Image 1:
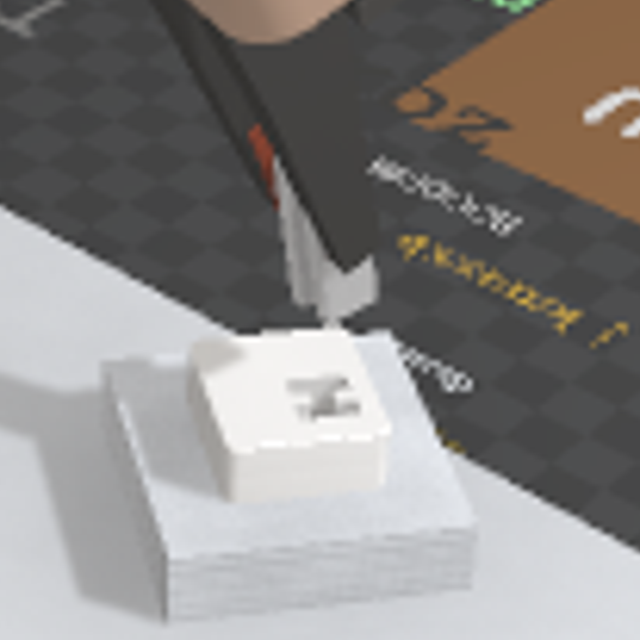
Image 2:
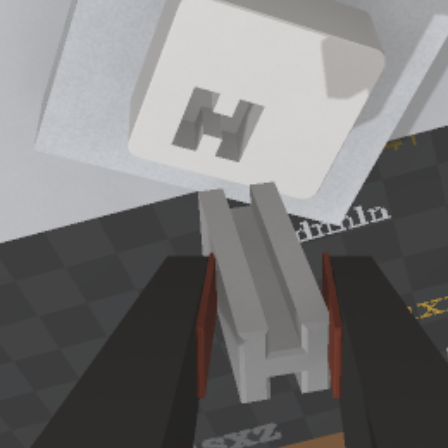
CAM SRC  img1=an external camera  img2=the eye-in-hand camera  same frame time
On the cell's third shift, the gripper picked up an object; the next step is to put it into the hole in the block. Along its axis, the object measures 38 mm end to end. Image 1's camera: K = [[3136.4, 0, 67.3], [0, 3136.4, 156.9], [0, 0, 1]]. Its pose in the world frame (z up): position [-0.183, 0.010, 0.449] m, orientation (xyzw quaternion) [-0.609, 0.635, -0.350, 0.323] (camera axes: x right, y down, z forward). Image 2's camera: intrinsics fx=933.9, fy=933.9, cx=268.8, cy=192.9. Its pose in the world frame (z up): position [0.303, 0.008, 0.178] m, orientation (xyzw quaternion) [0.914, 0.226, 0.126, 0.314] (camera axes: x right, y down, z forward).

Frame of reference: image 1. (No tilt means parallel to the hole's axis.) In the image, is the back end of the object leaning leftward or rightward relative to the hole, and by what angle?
Leftward, 9.8°
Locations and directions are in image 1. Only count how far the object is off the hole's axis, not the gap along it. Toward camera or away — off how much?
4 mm away from the camera.
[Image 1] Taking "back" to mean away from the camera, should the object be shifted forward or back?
forward
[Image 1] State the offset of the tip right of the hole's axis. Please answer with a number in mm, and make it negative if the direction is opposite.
1
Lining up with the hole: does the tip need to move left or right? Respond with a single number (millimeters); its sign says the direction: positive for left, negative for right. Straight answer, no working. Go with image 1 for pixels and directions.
1
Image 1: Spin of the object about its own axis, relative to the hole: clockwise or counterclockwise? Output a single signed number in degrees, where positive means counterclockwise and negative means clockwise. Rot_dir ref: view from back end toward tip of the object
22.0
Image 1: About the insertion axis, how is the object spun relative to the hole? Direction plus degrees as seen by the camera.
CCW 22.0°
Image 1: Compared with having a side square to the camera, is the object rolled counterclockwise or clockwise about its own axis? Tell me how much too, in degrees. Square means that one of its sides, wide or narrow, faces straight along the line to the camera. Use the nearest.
Hard to tell from this view: probably between 25.0 degrees counterclockwise and 65.0 degrees counterclockwise. A closer look or another angle would help.
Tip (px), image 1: (335, 302)
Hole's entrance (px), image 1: (322, 396)
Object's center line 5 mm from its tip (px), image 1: (332, 282)
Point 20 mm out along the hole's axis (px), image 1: (328, 322)
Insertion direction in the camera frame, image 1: [-0.02, 0.84, 0.55]
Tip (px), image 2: (237, 216)
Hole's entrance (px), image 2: (217, 125)
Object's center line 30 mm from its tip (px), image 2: (274, 327)
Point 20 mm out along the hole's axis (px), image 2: (222, 192)
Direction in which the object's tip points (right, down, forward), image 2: [-0.21, -0.52, 0.83]
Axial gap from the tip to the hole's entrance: 23 mm
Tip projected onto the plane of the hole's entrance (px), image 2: (229, 139)
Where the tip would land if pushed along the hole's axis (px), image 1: (328, 386)
